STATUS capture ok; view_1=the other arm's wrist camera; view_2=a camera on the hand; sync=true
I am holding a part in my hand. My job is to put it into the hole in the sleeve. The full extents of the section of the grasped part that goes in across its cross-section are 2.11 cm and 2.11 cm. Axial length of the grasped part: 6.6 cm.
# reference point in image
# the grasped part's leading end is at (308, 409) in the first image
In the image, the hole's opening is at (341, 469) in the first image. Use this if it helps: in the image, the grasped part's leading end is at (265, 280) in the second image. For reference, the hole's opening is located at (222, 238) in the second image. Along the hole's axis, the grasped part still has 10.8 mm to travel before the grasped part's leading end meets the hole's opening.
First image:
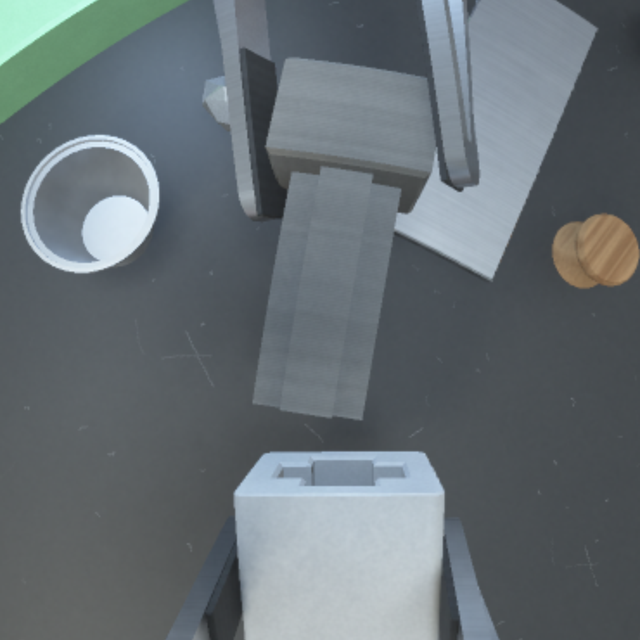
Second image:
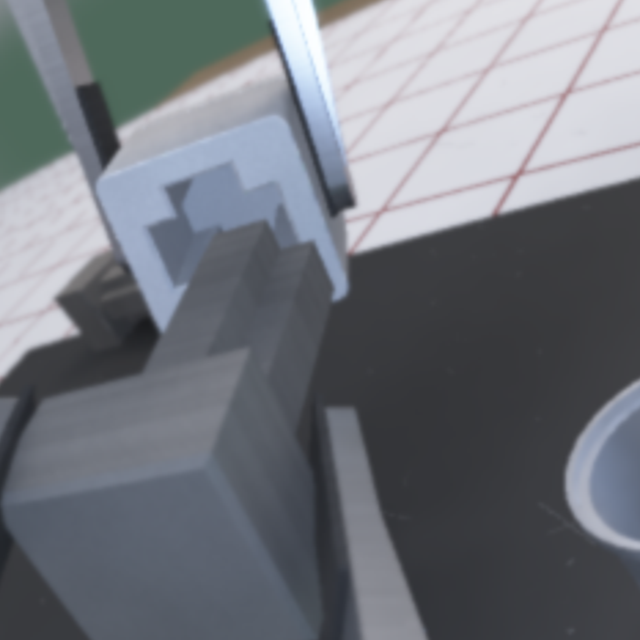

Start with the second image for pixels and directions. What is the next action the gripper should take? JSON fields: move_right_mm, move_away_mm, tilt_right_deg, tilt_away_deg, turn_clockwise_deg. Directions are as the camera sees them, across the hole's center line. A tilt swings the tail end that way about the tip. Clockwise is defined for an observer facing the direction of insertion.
{"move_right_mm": -8.6, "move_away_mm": -1.2, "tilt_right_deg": 6, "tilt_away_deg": -8, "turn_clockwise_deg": 2}
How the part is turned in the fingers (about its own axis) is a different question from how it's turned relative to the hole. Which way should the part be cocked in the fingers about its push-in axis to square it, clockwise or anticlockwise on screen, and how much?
clockwise, 26°
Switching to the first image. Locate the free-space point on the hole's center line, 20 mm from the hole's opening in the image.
(340, 364)
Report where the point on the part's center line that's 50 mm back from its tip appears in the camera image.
(349, 166)
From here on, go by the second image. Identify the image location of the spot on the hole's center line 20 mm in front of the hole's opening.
(209, 285)
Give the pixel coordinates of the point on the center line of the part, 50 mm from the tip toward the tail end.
(186, 482)
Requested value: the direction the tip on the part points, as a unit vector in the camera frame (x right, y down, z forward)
[0.22, -0.60, 0.77]
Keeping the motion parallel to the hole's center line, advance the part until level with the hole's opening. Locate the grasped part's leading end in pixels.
(269, 255)
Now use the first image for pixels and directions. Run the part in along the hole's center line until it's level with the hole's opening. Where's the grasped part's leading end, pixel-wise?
(309, 463)
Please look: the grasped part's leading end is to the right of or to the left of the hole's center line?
left
